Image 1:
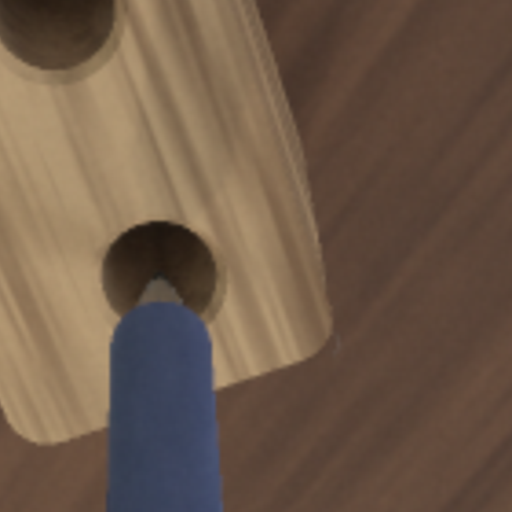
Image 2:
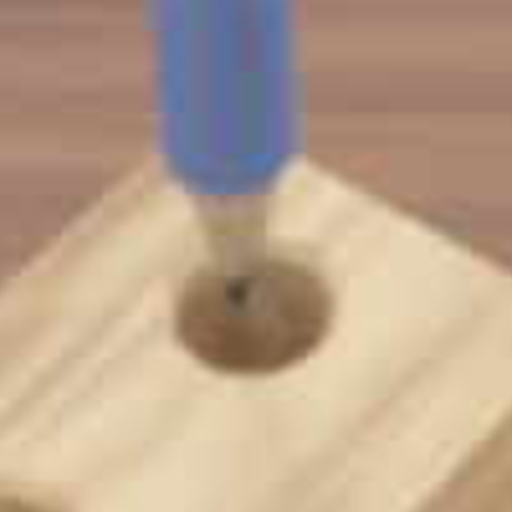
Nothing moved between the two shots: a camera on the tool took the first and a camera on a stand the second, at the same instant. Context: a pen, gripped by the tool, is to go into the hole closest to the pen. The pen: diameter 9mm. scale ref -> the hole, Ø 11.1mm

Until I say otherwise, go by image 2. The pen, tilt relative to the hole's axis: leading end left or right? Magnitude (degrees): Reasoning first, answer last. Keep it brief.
Leading end at (238, 302)
20 mm back along its center line: (225, 94)
If it were straight, that would be at (225, 94)
The difference has a component of 0.0 px left
At about 15.57 px/mm, that's 0.0 / 15.57 = 0.0 mm
Its back end leans asin(0.0 / 20) = 0° that way
Final answer: 0°
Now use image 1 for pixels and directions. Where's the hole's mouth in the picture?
(159, 281)
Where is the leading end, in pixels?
(159, 275)
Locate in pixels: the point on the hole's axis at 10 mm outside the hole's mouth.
(160, 329)
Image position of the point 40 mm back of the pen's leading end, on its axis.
(164, 497)
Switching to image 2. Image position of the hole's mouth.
(251, 304)
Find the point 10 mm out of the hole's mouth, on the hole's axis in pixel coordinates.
(245, 202)
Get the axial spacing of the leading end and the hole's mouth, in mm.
0.8 mm
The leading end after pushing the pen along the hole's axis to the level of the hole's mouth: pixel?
(238, 310)
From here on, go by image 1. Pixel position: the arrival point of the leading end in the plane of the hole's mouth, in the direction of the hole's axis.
(159, 271)
